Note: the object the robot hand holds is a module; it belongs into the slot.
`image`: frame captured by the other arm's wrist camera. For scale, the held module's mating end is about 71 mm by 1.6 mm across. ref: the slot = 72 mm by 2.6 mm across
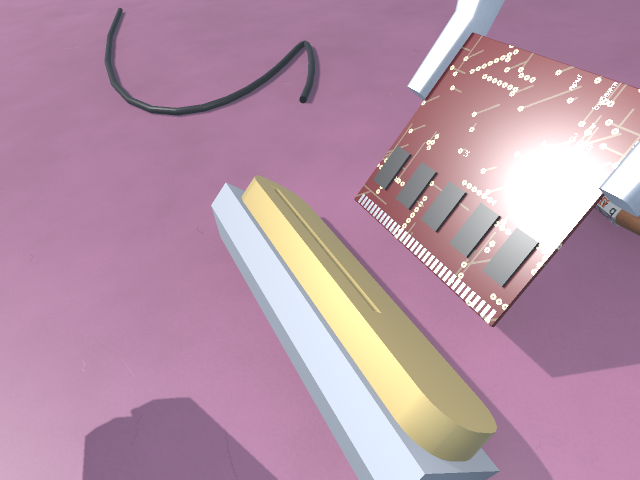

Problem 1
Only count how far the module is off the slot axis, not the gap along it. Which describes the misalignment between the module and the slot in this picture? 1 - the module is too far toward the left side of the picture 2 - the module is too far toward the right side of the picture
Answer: 2
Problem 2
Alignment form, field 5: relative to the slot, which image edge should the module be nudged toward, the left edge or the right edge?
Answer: Left edge
